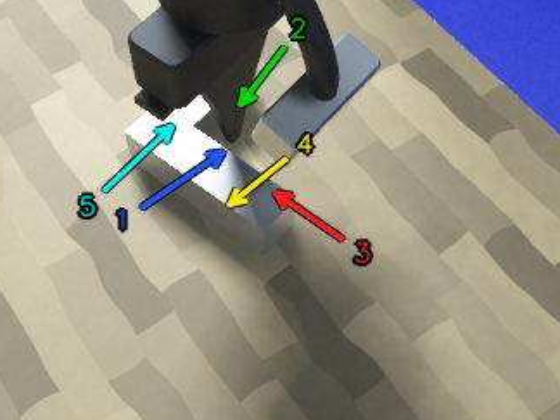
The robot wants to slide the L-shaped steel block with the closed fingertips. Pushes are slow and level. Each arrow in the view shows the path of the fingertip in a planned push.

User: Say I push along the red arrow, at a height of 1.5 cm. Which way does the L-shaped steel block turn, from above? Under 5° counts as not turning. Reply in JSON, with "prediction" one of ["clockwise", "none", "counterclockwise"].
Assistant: {"prediction": "none"}
